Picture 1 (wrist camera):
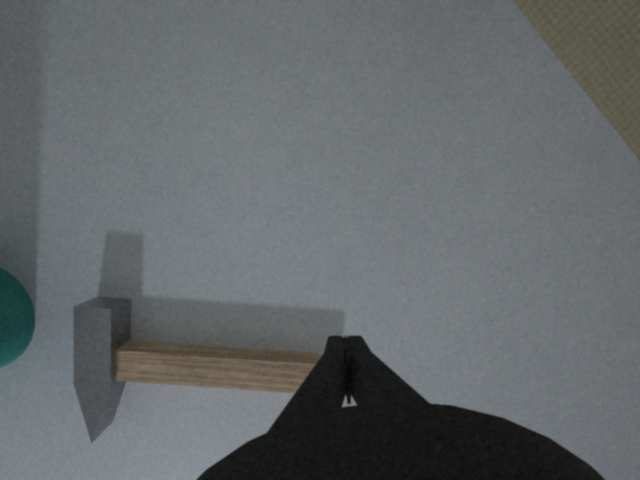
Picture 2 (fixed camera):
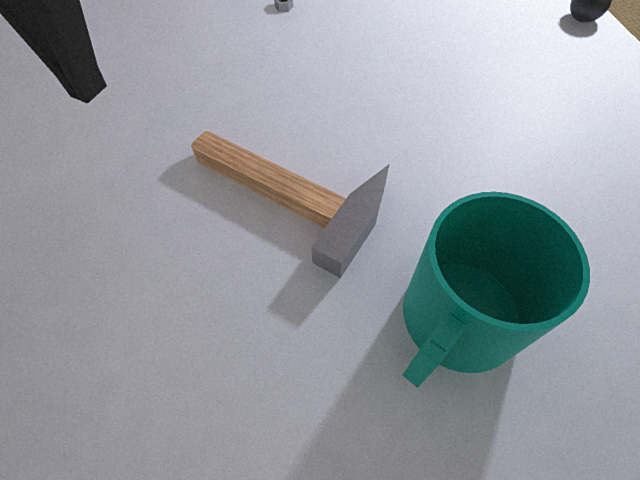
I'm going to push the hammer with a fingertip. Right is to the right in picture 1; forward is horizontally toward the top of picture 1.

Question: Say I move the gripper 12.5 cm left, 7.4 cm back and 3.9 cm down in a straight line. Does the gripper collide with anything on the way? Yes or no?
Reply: No
